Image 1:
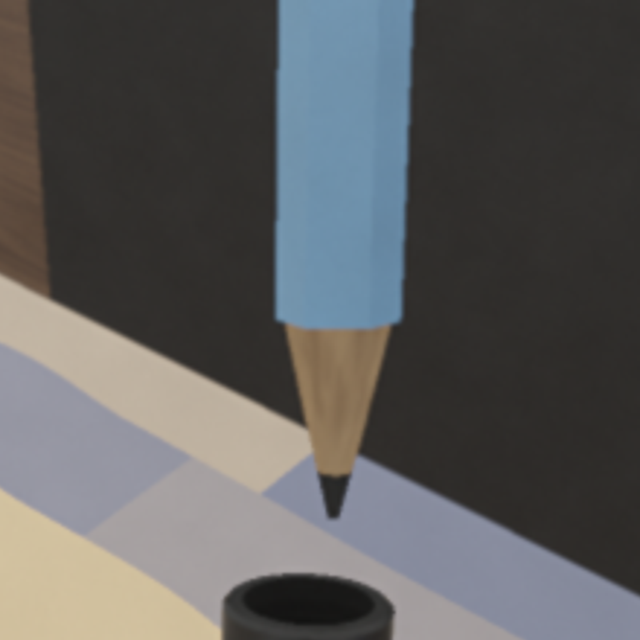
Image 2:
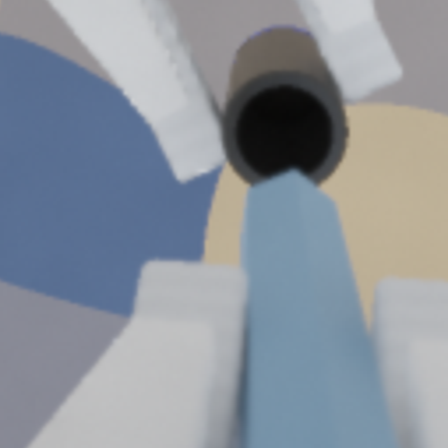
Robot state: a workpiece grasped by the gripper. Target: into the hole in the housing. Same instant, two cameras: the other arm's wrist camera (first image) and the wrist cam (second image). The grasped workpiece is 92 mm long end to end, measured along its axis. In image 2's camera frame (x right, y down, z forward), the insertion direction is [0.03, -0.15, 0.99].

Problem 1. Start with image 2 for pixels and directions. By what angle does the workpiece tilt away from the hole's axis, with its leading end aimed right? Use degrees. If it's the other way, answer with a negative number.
-1

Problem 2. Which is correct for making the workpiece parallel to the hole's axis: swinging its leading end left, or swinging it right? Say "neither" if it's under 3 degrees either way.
neither

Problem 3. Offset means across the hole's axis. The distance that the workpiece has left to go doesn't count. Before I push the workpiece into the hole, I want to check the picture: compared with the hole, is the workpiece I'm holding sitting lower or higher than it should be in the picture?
lower

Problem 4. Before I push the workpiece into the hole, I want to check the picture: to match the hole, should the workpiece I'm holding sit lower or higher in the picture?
higher

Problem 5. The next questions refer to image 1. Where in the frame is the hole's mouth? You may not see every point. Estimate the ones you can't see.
[308, 600]

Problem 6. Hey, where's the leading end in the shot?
[333, 517]

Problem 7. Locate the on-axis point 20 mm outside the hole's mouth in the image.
[320, 341]

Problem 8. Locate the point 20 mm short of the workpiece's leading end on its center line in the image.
[339, 257]

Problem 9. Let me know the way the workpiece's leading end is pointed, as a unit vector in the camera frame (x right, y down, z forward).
[0.00, 0.96, 0.29]

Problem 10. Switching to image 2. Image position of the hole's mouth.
[284, 133]

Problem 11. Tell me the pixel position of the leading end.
[283, 182]

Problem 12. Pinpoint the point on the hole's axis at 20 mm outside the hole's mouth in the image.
[285, 178]

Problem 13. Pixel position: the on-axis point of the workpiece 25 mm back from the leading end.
[290, 247]

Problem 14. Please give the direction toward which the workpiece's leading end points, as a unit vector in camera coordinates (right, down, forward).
[0.01, -0.13, 0.99]

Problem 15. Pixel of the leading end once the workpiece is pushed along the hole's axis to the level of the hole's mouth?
[283, 169]

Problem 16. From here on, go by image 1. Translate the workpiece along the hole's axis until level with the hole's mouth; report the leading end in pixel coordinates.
[329, 586]
